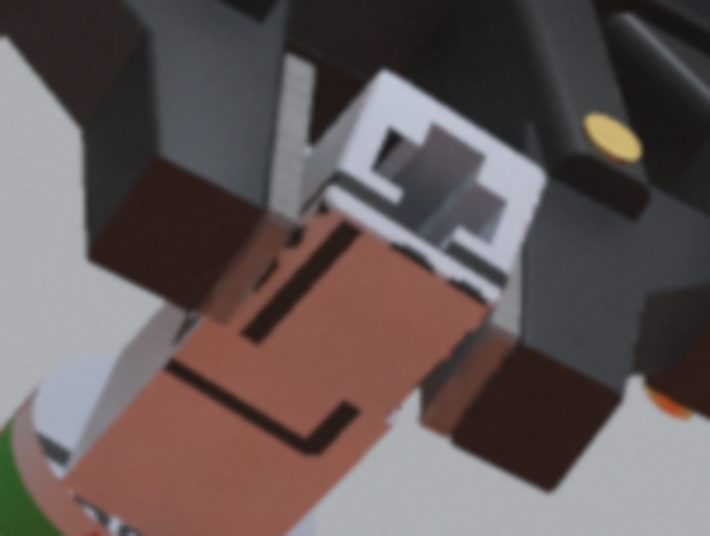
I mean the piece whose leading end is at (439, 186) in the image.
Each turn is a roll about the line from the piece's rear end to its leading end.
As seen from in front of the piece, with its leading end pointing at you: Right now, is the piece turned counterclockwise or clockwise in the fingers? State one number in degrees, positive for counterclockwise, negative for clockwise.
-6

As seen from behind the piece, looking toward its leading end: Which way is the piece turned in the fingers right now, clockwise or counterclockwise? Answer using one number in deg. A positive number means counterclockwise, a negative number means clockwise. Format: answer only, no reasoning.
6

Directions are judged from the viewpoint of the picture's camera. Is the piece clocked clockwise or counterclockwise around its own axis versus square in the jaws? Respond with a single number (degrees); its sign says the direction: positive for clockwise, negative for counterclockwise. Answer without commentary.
6
